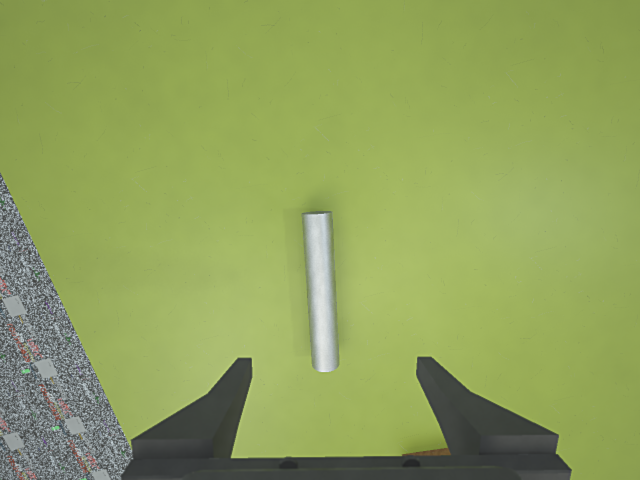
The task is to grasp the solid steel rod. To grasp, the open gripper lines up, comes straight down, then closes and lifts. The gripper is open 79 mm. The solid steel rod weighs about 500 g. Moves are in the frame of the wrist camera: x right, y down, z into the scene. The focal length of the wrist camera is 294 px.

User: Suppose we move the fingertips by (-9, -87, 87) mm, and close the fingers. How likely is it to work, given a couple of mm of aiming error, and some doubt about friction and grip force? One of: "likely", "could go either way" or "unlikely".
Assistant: unlikely
